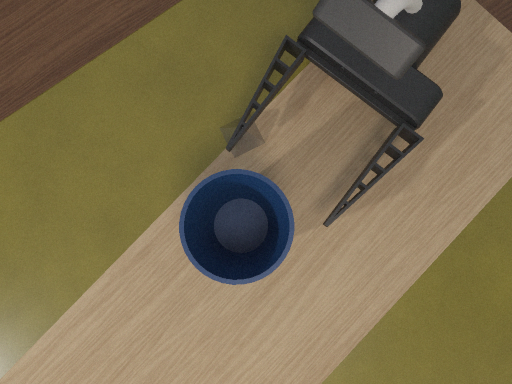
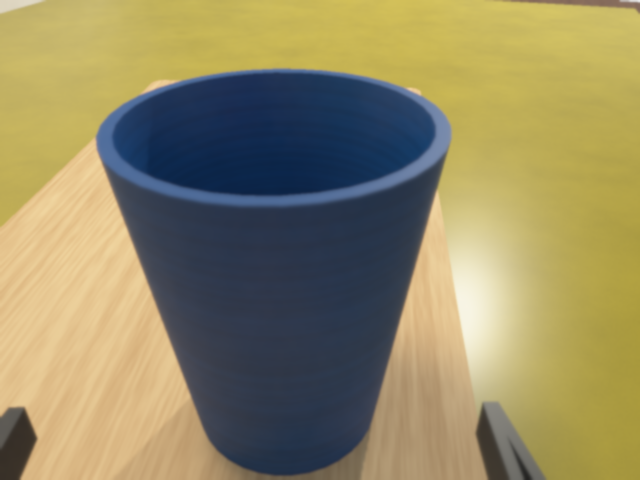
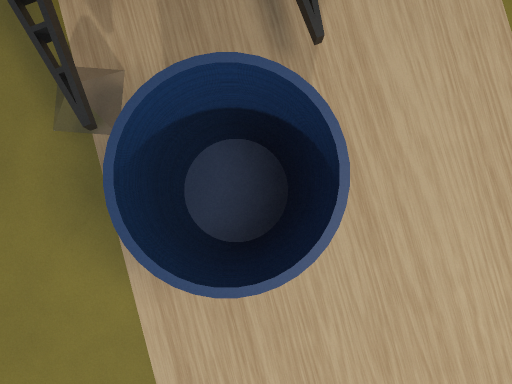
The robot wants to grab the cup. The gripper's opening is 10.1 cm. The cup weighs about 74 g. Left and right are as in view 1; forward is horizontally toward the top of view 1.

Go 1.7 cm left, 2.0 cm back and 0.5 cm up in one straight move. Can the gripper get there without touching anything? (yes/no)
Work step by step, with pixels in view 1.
Path of the gripper's tip: (276, 187) to (256, 210)
Height above the table: 4.4 cm to 4.9 cm
Nothing is in the way.
Answer: yes
